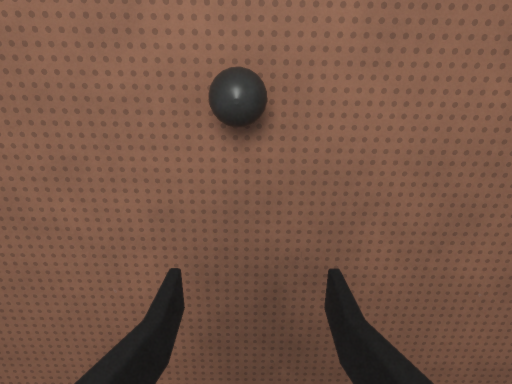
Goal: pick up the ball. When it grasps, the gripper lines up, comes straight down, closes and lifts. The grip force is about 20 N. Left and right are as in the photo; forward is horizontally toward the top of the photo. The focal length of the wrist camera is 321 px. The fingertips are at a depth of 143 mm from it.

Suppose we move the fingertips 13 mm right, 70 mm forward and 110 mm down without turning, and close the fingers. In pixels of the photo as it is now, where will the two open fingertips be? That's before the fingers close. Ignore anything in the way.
[226, 99] and [320, 100]

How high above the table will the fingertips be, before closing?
24 mm

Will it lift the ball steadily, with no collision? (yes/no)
no
